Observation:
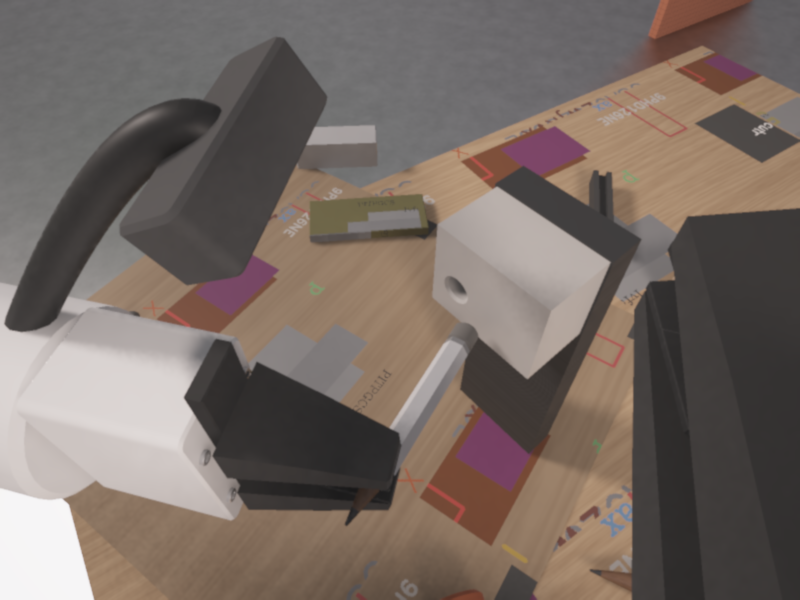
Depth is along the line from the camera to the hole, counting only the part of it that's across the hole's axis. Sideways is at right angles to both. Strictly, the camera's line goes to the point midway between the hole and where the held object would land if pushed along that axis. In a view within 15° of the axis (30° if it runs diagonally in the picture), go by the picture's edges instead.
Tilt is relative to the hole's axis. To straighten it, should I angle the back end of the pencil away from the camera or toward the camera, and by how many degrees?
Away from the camera, 10 degrees
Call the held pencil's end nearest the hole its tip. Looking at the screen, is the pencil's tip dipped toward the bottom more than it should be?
No
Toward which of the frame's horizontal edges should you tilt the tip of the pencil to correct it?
Toward the bottom edge
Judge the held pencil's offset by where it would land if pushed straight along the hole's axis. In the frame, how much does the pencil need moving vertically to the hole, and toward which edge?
15.9 mm, toward the top edge
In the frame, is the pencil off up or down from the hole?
down
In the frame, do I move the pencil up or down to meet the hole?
up
